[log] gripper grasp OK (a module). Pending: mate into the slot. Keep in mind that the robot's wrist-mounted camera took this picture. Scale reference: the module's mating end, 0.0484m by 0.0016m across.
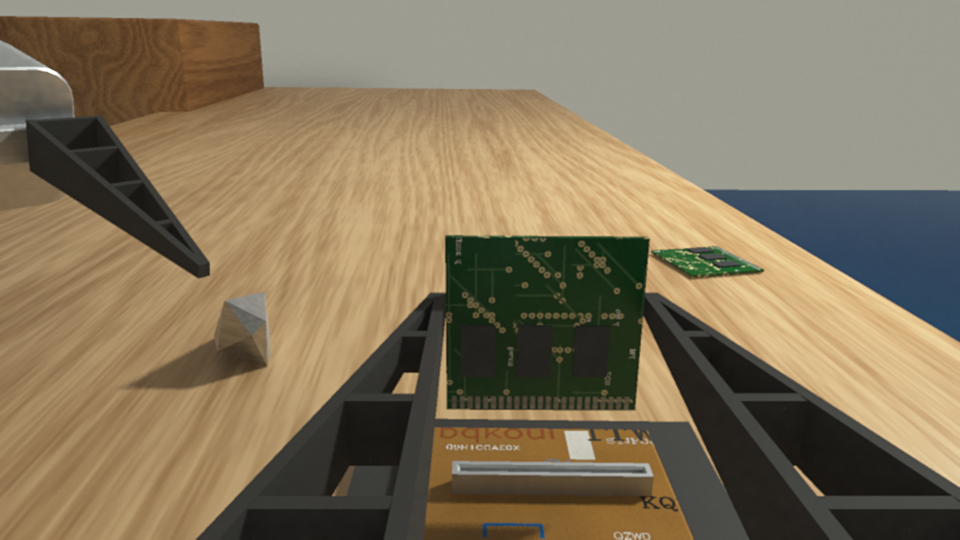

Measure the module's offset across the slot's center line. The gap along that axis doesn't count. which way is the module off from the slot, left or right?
left
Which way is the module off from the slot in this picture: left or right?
left
